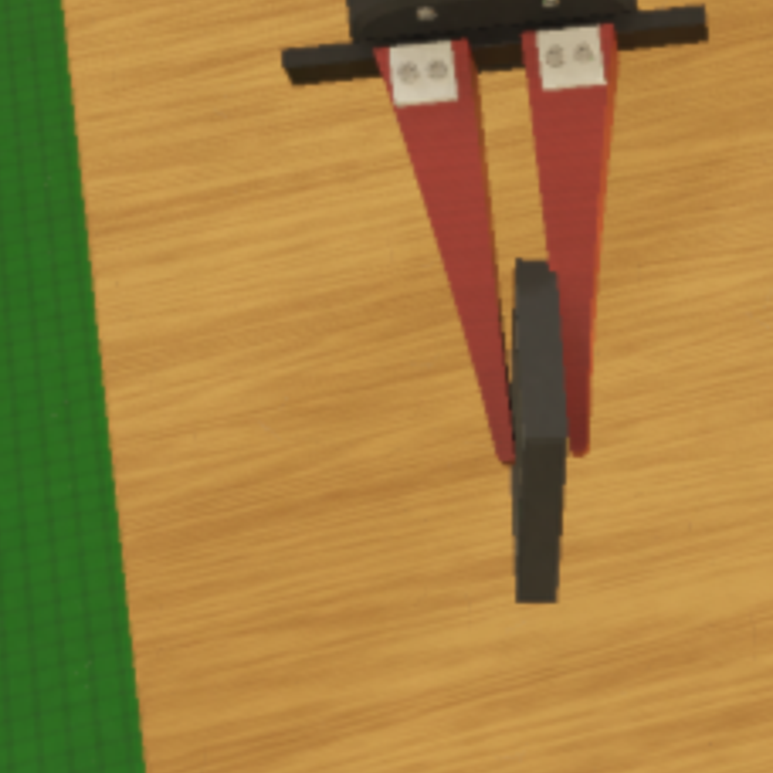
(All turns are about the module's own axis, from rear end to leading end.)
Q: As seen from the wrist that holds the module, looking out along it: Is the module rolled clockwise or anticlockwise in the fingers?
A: Anticlockwise
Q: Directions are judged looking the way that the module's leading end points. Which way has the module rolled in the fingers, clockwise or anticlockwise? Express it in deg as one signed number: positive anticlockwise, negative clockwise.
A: 10
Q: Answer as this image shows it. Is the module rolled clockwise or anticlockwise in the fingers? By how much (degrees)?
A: 10° clockwise
